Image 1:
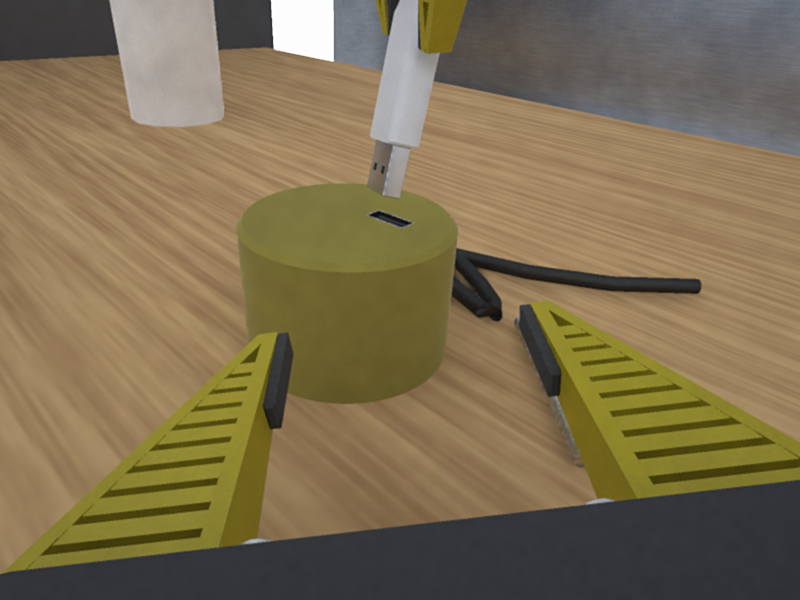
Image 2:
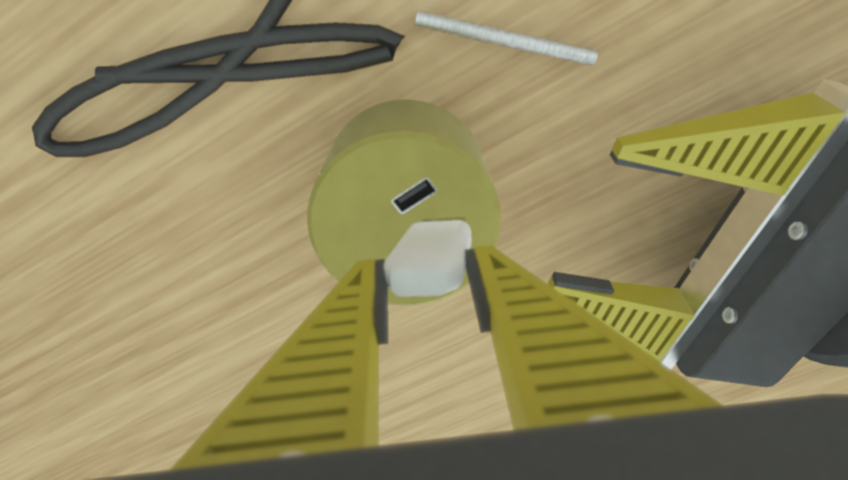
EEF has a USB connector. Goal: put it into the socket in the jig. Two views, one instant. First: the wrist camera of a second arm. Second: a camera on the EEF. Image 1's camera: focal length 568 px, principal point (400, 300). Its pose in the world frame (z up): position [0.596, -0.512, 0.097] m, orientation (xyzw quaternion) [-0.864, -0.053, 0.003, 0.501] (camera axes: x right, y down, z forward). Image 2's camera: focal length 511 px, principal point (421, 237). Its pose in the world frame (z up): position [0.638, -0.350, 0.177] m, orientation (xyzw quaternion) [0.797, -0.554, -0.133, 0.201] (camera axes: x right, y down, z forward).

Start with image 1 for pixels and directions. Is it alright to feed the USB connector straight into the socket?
Not yet. Swing the USB connector's rear end 10 degrees left and 12 degrees to the near side, pivoting on its leading end. Twist it 29 degrees counterclockwise, as seen from its rear end. Shift the USB connector 2.1 mm right and 9.4 mm to the far side. Then push it straight in.
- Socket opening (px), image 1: (390, 219)
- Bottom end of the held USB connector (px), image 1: (382, 192)
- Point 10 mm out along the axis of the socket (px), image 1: (391, 183)
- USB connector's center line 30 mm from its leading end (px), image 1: (409, 64)
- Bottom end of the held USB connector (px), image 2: (444, 225)
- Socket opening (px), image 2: (414, 195)
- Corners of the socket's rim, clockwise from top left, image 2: (392, 200), (426, 178), (436, 191), (401, 212)
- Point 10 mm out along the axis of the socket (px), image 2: (414, 210)
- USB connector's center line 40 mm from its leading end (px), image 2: (423, 271)
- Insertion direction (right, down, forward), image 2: [-0.01, -0.47, 0.88]
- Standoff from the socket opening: 10.5 mm
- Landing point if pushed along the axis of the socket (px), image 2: (442, 209)
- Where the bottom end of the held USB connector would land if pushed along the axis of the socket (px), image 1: (381, 232)
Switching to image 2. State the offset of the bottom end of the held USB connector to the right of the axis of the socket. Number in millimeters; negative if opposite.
8.2
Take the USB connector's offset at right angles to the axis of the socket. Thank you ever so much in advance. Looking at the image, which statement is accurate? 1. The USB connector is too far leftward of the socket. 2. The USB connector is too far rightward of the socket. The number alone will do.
2
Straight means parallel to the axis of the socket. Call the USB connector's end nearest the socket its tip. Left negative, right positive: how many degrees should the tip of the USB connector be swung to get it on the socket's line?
-9°
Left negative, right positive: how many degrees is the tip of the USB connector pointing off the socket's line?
9°
